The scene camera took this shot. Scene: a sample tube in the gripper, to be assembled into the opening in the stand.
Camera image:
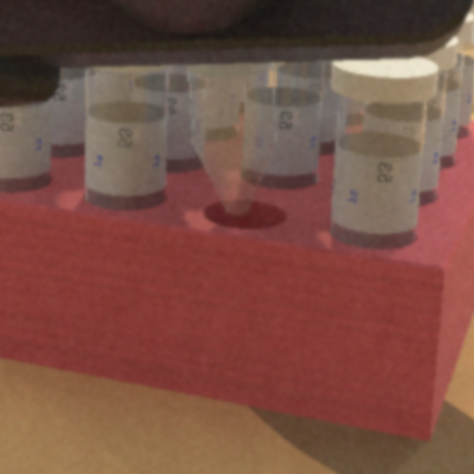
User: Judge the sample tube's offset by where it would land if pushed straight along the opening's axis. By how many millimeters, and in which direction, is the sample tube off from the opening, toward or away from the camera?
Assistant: 2.5 mm toward the camera
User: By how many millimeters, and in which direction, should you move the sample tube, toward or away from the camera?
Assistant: 2.5 mm away from the camera
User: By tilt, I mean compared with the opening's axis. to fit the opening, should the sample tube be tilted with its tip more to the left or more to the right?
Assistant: left
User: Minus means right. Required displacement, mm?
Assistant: -2.1 mm
